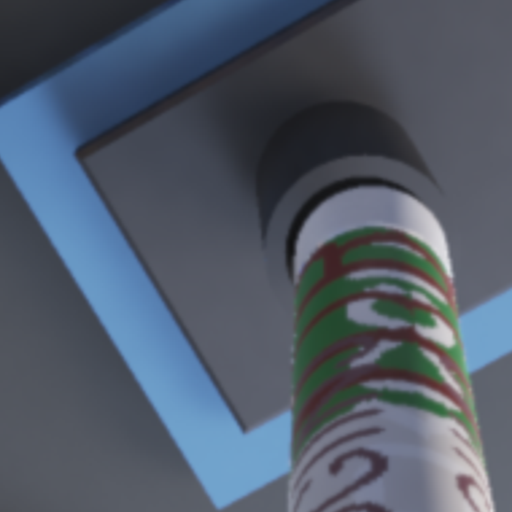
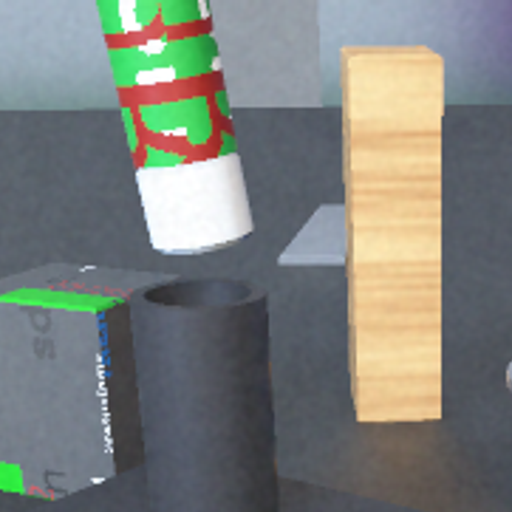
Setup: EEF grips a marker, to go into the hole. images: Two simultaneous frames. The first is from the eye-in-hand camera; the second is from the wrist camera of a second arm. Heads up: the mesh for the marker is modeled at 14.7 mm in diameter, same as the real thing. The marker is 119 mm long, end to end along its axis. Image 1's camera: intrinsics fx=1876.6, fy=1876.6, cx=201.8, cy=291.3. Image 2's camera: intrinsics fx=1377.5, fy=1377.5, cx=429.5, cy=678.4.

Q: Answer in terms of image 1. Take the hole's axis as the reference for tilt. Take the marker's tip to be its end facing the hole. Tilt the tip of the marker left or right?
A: Left
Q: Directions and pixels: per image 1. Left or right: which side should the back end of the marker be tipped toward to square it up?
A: Right
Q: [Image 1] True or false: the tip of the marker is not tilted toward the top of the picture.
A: False
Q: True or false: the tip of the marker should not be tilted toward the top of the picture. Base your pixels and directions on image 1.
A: True
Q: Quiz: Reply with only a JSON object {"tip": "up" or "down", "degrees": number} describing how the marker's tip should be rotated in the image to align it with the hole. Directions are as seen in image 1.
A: {"tip": "down", "degrees": 7}
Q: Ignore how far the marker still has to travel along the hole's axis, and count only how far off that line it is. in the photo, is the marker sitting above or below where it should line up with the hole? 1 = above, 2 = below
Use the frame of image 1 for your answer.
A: 1
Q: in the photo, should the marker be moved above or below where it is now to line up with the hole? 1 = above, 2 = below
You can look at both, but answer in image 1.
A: 2
